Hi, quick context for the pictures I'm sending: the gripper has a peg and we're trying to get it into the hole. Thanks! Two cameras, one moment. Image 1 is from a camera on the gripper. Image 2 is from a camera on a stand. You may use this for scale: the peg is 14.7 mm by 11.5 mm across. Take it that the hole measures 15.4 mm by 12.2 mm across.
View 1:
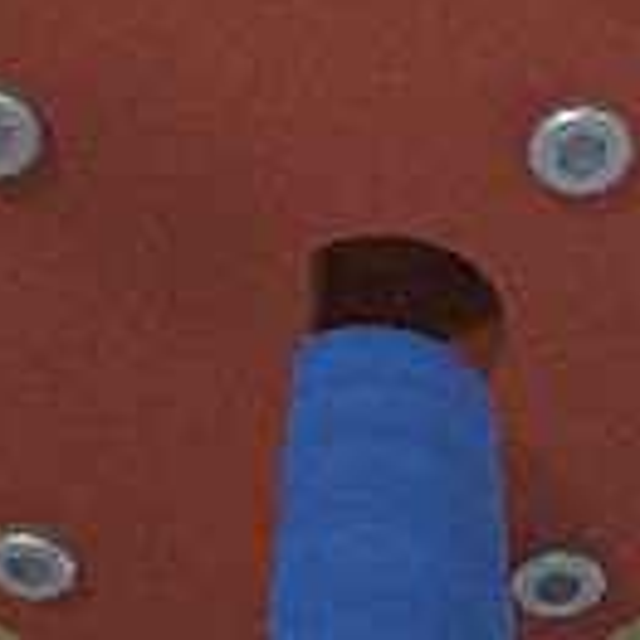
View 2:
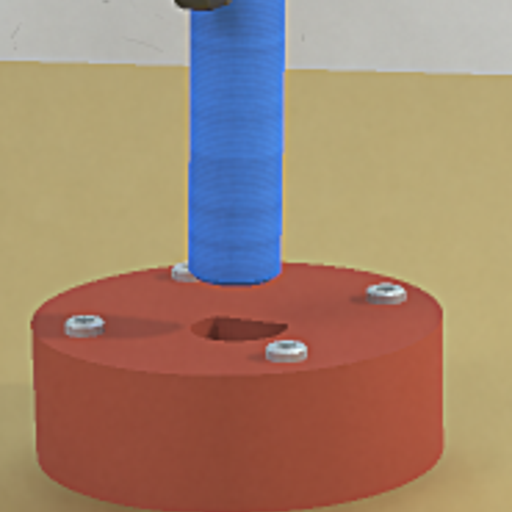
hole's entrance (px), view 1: (384, 333)
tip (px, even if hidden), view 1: (370, 417)
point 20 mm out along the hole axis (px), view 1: (379, 524)
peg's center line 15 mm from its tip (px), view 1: (366, 564)
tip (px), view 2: (234, 274)
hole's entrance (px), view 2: (238, 327)
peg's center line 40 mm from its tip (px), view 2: (237, 25)
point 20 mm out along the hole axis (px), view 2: (235, 204)
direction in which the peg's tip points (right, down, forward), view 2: [-0.02, 0.93, 0.36]
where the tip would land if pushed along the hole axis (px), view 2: (235, 325)
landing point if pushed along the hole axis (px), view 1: (372, 343)
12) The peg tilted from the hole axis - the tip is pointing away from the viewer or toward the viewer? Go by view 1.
away
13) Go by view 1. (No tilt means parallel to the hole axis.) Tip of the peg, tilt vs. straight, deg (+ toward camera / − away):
-3°
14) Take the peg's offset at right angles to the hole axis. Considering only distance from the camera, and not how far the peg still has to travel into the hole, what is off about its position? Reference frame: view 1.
It is too far from the camera
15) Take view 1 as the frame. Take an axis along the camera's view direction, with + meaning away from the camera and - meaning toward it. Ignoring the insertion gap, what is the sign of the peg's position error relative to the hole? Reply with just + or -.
+
